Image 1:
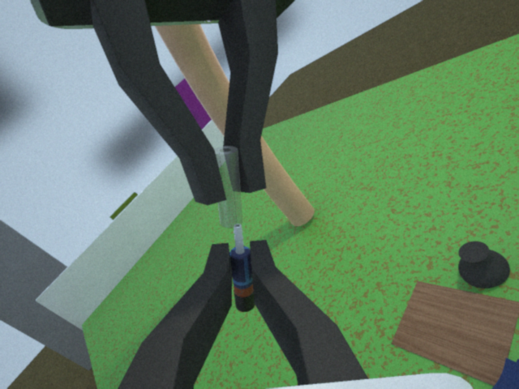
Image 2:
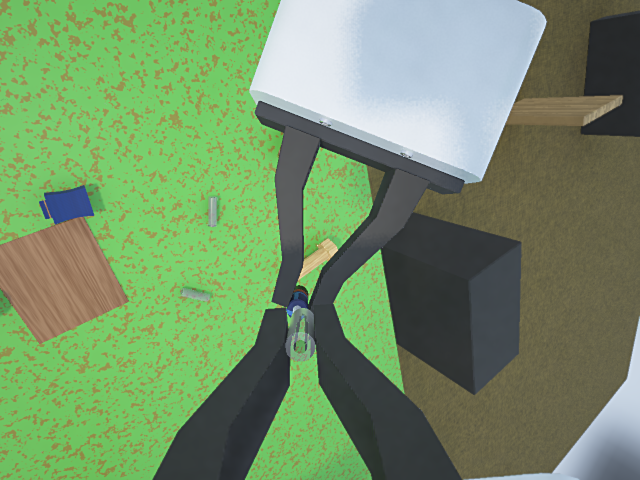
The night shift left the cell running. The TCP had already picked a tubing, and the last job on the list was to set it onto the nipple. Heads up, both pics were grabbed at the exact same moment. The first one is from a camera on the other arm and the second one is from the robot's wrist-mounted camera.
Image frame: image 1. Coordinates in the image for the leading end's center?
[231, 222]

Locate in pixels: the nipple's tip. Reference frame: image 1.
[237, 225]

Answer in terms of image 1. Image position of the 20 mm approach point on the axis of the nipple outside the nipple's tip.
[233, 184]

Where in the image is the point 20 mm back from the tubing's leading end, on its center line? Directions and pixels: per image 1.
[227, 179]

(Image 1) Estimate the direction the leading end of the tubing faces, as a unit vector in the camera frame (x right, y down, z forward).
[0.04, 0.89, 0.45]

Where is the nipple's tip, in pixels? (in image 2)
[296, 318]

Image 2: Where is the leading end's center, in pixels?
[302, 319]

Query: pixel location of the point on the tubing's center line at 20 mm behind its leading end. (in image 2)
[301, 334]

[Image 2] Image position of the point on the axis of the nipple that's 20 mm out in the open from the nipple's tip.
[294, 333]

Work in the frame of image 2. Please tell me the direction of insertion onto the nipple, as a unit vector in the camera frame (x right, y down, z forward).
[-0.02, -0.06, 1.00]

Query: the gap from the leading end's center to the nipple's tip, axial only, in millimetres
3 mm

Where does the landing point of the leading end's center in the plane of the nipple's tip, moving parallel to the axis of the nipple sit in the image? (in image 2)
[302, 317]

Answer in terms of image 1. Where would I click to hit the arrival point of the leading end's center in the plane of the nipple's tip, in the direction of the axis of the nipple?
[232, 227]

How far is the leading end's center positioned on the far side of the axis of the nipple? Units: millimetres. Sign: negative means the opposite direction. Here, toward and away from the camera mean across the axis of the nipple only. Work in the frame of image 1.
-1

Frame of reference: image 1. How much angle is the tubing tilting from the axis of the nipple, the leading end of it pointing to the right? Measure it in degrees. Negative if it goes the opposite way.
-0.8

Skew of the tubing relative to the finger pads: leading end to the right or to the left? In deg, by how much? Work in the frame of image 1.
Left, 0.7°

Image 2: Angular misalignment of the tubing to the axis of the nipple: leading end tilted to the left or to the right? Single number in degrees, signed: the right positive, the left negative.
0.8

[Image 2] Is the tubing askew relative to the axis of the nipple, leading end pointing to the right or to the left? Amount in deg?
Right, 0.8°
